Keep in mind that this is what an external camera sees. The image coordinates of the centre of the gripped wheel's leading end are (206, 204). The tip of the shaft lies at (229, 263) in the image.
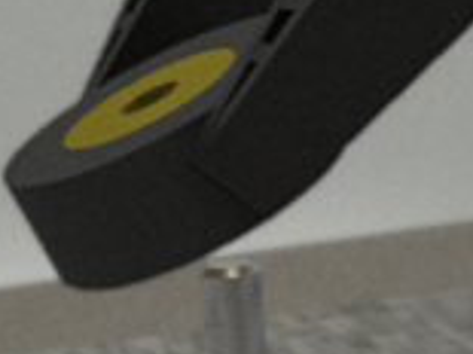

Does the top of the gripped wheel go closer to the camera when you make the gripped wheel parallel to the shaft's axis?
No

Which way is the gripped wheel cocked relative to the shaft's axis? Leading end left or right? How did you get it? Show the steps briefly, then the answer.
Leading end at (206, 204)
10 mm back along its center line: (168, 133)
If it were straight, that would be at (199, 122)
The difference has a component of 32.2 px left
At about 8.38 px/mm, that's 32.2 / 8.38 = 3.8 mm
Its top leans asin(3.8 / 10) = 22° that way, so its leading end points right
Answer: Right

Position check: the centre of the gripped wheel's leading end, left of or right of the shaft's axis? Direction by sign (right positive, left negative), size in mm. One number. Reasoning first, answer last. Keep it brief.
Leading end at (206, 204), shaft at (229, 263)
Gap along the axis ≈ 7.7 mm
Pushed straight on, it lands at (212, 266)
Its miss has a component of 17.0 px left
Scale that way ≈ 8.24 px/mm
Offset = 17.0 / 8.24 = 2.1 mm
Answer: -2.1

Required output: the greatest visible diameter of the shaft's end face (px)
45 px

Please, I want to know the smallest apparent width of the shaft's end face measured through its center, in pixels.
10 px

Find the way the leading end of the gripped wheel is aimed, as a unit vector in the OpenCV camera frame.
[0.45, 0.84, 0.28]

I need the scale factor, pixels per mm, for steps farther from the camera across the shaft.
1.8

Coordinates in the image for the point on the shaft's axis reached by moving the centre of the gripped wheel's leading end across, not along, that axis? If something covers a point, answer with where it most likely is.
(223, 201)
